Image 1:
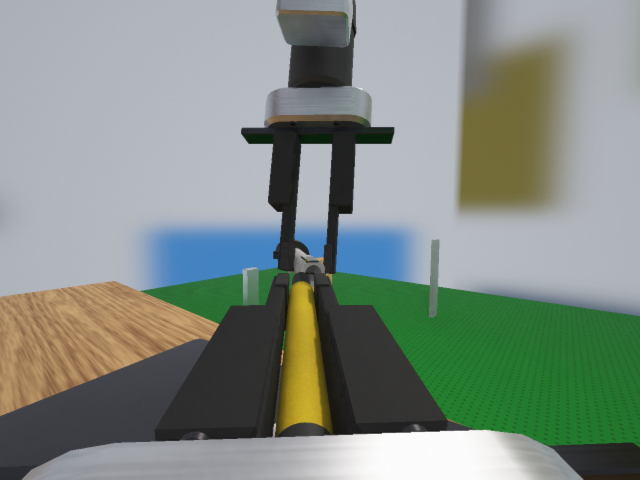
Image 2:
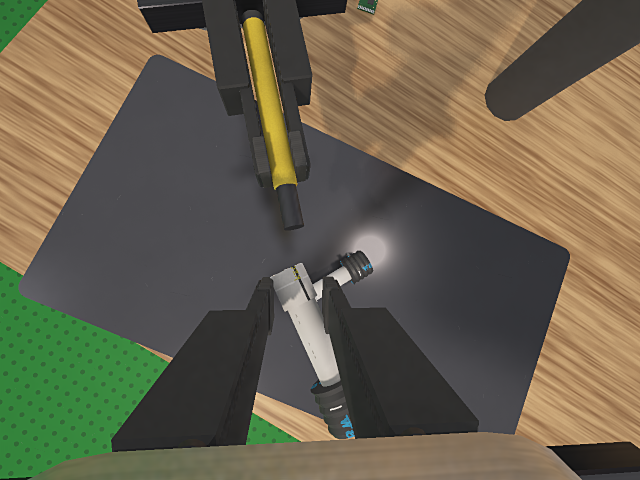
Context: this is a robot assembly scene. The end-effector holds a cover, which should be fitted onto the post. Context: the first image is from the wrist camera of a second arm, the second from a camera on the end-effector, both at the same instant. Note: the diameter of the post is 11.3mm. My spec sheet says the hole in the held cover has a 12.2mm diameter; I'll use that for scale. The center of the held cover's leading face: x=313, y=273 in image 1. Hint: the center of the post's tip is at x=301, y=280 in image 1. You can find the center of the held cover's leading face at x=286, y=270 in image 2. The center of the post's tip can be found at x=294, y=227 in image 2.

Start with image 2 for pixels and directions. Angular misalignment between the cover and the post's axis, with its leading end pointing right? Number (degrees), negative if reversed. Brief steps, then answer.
Leading end at x=286, y=270
50 mm back along its center line: x=326, y=358
If it were straight, that would be at x=304, y=366
The difference has a component of 23.1 px right
At about 1.96 px/mm, that's 23.1 / 1.96 = 11.8 mm
Its tail end leans asin(11.8 / 50) = 14° that way, so its leading end points left
So: -14
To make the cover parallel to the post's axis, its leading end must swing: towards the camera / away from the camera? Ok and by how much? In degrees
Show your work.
If it were straight, the cover would be seen about 86° from end-on
It's seen about 86° from end-on
Its tail end leans 86 - 86 = 0°
So: 0 degrees
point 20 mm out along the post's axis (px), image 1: x=300, y=272
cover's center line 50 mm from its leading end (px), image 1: x=297, y=258
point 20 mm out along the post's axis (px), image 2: x=301, y=263
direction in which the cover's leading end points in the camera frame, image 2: [-0.43, -0.90, 0.11]
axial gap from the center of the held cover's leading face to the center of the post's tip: 21.9 mm
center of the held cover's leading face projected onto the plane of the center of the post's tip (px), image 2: x=278, y=231
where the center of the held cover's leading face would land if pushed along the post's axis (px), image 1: x=314, y=282
